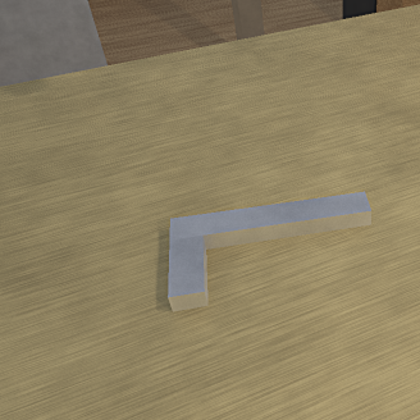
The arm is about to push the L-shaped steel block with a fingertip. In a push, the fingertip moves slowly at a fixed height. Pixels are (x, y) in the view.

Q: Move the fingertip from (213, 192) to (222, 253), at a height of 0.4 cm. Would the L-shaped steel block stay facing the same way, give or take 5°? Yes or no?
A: No
